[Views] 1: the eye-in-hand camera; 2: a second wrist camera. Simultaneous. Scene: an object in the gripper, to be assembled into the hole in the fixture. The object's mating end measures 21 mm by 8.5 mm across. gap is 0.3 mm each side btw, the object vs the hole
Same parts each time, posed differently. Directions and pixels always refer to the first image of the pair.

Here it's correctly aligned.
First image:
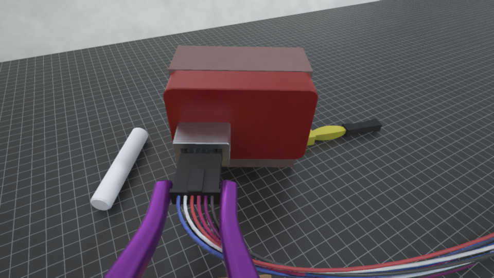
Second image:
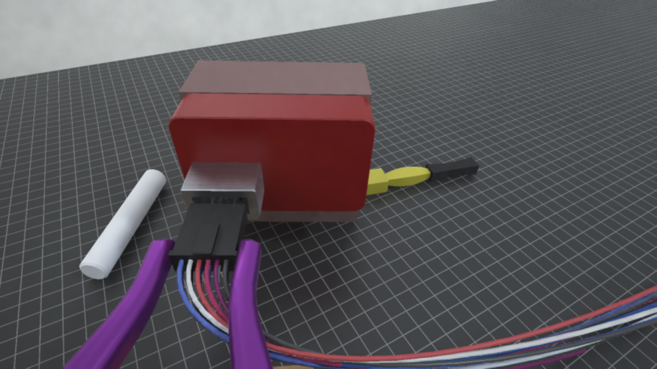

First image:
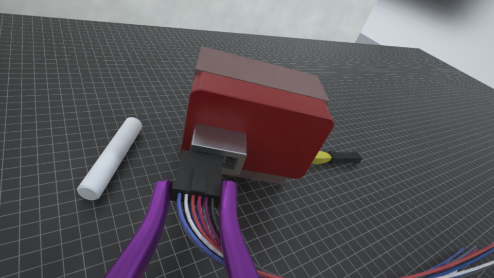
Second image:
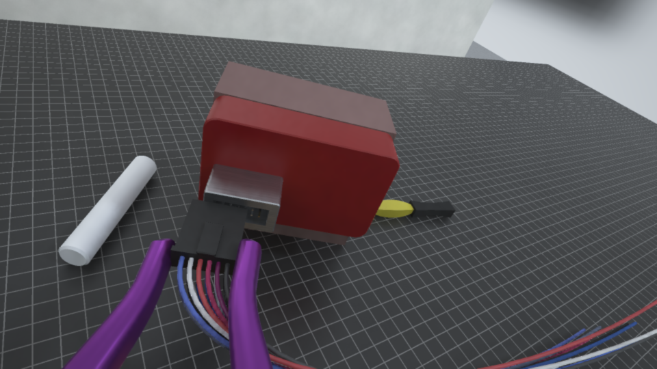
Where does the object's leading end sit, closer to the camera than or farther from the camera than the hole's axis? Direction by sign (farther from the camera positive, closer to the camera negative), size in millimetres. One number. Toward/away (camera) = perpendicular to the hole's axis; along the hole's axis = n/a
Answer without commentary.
-0.5
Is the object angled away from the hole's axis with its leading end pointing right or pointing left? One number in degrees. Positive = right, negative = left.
0
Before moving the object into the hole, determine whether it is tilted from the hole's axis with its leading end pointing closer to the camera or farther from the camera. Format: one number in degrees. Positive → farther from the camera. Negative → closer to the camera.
-1
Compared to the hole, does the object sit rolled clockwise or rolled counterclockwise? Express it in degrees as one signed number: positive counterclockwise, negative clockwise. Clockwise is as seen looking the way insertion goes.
-1
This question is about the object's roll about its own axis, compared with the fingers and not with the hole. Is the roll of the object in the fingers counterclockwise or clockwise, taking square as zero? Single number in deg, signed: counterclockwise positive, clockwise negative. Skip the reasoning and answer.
-15
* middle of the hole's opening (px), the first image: (216, 160)
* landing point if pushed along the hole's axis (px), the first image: (201, 158)

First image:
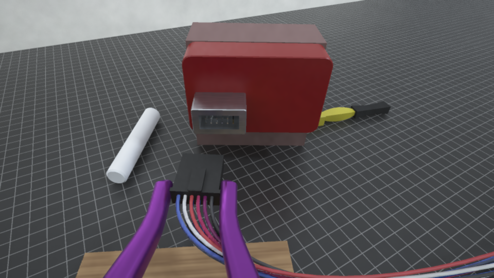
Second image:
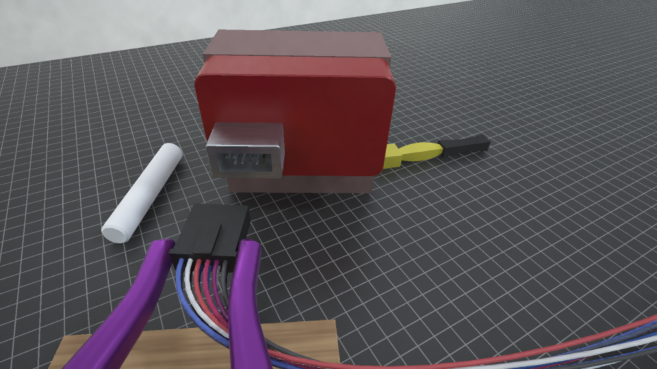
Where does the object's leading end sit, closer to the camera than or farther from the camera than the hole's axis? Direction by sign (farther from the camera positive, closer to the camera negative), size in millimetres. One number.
13.0
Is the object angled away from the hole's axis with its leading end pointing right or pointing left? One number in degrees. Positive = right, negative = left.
3
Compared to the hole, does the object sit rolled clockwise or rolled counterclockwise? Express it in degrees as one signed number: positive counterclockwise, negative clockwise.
0
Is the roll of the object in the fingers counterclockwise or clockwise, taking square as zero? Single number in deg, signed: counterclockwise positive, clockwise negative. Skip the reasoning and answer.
0
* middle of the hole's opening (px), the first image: (219, 122)
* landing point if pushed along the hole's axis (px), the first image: (206, 139)
